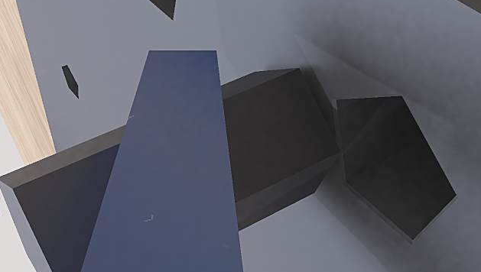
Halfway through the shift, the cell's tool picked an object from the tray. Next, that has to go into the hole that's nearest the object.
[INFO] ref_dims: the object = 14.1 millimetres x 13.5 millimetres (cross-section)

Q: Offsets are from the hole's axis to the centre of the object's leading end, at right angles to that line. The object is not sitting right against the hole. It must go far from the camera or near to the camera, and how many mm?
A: Near to the camera, by 9 mm.
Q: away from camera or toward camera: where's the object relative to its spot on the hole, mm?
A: away from camera, 9 mm
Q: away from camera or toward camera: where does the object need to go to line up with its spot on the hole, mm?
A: toward camera, 9 mm
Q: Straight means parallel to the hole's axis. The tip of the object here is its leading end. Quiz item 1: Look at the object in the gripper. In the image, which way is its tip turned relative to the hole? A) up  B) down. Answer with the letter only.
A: B
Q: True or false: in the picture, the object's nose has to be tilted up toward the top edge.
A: True
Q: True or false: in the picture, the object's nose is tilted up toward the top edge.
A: False
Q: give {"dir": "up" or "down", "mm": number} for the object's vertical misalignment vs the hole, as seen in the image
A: {"dir": "up", "mm": 7}
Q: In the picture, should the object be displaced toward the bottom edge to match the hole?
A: Yes
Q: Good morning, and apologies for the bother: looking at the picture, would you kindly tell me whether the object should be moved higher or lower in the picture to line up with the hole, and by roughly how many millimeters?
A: Lower, by 7 mm
